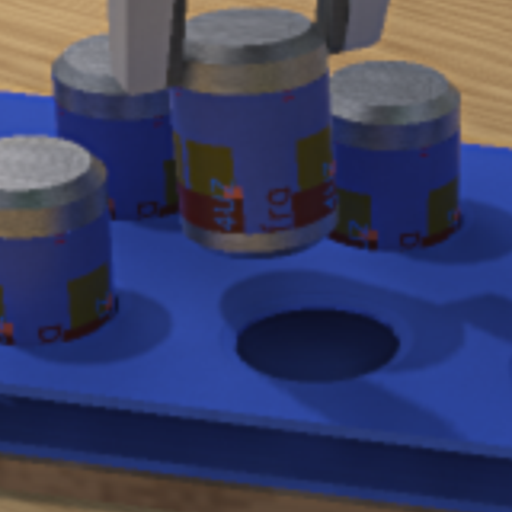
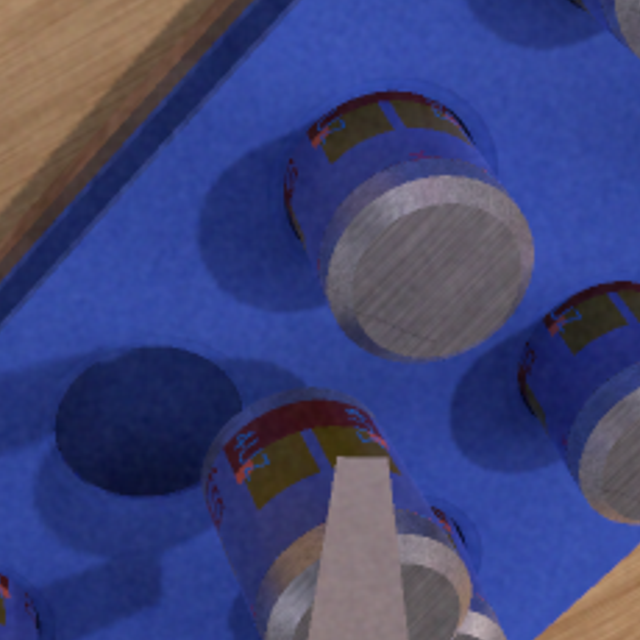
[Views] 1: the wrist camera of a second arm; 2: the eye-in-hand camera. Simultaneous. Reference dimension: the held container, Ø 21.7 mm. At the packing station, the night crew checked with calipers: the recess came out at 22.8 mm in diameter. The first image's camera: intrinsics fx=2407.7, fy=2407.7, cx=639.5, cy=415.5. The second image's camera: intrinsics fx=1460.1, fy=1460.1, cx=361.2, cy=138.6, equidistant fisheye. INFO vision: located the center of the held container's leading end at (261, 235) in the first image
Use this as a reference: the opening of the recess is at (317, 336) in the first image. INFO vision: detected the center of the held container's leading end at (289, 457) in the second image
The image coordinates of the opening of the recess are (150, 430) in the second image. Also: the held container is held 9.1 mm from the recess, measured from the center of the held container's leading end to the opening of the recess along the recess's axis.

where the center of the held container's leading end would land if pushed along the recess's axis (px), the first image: (263, 293)
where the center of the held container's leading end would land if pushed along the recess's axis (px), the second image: (274, 411)
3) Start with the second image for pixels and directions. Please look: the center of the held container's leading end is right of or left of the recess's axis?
right
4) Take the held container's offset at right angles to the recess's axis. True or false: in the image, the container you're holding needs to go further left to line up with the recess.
True
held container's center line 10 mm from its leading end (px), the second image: (315, 509)
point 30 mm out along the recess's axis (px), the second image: (185, 599)
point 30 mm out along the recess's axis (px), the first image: (313, 136)
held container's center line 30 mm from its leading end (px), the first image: (245, 29)
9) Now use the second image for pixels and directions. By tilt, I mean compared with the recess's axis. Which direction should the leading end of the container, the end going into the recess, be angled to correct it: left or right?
right
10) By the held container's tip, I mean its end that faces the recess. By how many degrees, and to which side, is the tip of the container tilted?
5° to the left
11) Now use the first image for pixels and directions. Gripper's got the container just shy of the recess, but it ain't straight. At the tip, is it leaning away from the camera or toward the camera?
Toward
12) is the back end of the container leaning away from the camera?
yes
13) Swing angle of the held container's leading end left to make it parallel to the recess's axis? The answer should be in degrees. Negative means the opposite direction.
+3
